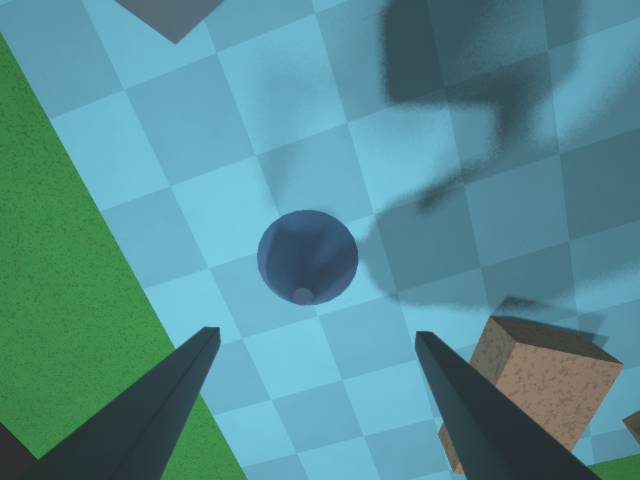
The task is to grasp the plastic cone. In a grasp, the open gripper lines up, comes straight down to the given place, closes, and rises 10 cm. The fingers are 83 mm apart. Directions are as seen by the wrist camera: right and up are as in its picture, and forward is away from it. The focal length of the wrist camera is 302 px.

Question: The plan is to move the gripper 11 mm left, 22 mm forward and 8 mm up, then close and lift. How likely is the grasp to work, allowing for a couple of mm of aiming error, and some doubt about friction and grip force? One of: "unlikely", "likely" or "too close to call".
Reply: unlikely
